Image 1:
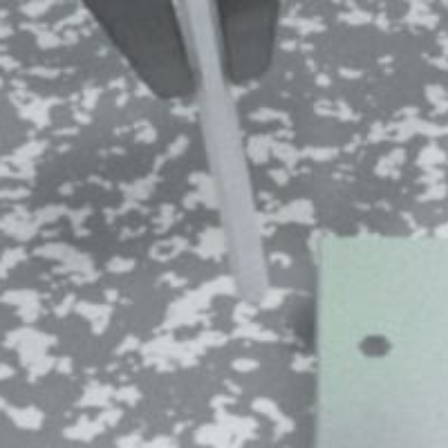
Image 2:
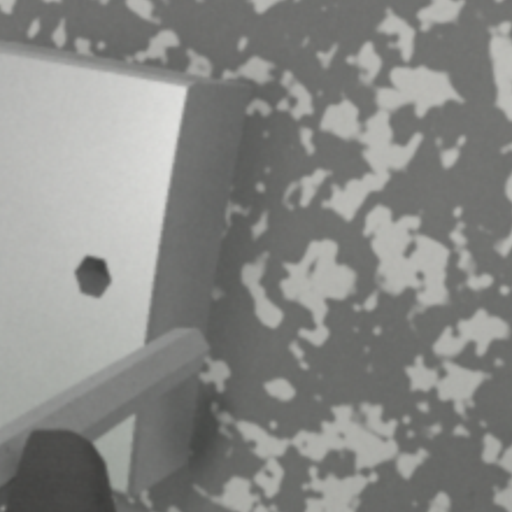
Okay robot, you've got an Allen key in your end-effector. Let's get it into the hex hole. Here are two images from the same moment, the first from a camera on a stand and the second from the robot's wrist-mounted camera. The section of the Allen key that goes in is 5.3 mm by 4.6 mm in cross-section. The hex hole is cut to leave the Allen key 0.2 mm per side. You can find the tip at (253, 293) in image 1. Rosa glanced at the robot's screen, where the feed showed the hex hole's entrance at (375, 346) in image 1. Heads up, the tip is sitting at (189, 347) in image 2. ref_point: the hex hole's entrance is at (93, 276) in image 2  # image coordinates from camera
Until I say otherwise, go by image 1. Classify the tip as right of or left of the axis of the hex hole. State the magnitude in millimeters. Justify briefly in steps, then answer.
Tip at (253, 293), hex hole at (375, 346)
Gap along the axis ≈ 8.7 mm
Pushed straight in, it lands at (254, 334)
Its miss has a component of 120.1 px left
Scale that way ≈ 6.37 px/mm
Offset = 120.1 / 6.37 = 18.9 mm
=> 18.9 mm left

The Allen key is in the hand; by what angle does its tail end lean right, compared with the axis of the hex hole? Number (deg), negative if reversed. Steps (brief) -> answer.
Tip at (253, 293)
50 mm back along its center line: (201, 31)
If it were straight, that would be at (241, 28)
The difference has a component of 40.1 px left
At about 7.23 px/mm, that's 40.1 / 7.23 = 5.5 mm
Its tail end leans asin(5.5 / 50) = 6° that way, so its tip points right
=> -6

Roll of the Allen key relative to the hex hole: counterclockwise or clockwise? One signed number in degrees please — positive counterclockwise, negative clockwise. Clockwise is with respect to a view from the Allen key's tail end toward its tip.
14

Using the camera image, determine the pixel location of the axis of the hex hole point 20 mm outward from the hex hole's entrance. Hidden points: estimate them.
(376, 250)

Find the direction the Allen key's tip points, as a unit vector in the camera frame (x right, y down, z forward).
[0.07, 0.71, 0.70]

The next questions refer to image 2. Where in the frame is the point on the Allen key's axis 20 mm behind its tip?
(116, 392)

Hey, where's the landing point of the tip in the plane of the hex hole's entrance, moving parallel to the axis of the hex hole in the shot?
(222, 333)

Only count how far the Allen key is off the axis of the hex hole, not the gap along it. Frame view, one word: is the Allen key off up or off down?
down

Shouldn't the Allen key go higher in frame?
Yes

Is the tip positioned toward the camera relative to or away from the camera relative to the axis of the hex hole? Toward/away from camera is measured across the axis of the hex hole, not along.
toward

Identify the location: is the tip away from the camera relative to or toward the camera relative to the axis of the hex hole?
toward
